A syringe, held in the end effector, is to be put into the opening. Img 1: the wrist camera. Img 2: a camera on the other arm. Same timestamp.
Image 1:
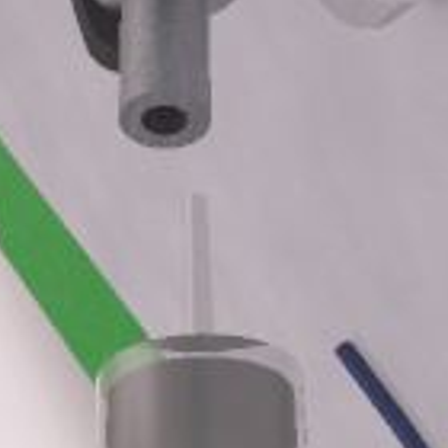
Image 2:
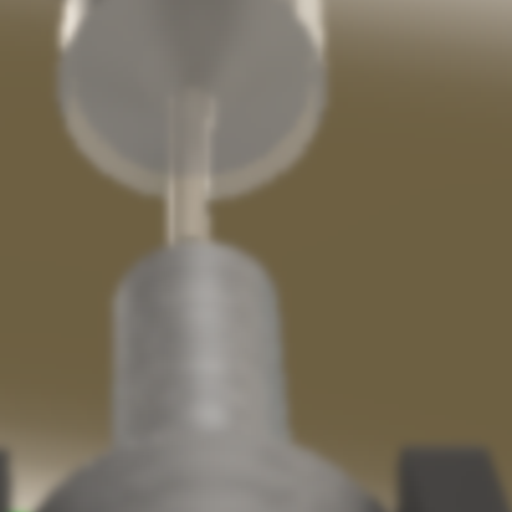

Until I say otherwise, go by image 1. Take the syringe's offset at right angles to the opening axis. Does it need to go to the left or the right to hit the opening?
left
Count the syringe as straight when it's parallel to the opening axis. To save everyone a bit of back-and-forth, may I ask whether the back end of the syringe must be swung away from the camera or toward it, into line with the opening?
Toward
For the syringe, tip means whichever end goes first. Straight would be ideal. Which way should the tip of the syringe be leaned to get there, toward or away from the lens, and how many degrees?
Away from the lens, 2°
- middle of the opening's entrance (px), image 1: (164,120)
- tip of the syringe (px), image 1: (195,199)
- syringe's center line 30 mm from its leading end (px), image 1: (201,423)
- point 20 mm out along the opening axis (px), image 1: (164,253)
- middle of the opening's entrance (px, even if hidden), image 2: (196,308)
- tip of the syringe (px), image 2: (186,251)
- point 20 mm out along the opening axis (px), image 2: (190,153)
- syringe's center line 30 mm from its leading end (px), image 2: (192,58)
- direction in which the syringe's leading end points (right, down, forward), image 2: [-0.03, 0.41, -0.91]
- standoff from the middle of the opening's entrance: 12.0 mm
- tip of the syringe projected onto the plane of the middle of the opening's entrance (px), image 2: (189,350)
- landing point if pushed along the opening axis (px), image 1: (194,121)
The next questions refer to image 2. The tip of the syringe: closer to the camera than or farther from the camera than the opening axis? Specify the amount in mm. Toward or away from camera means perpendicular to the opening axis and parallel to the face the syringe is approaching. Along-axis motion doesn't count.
farther, 3.8 mm
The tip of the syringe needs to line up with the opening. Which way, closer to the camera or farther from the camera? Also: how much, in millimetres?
closer, 3.8 mm
